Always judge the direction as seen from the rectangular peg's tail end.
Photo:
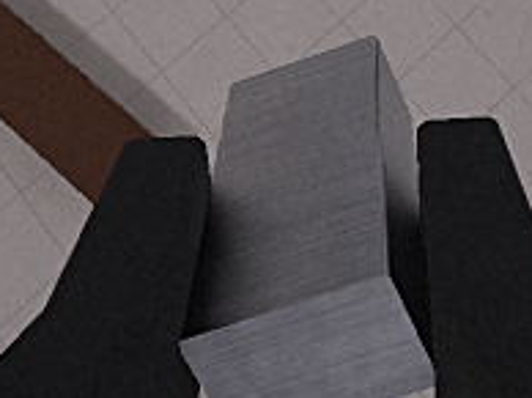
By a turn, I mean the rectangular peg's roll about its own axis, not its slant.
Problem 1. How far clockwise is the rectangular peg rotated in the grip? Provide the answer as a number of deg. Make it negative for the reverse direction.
-18
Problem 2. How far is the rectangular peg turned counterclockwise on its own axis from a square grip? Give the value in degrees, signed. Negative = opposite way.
18
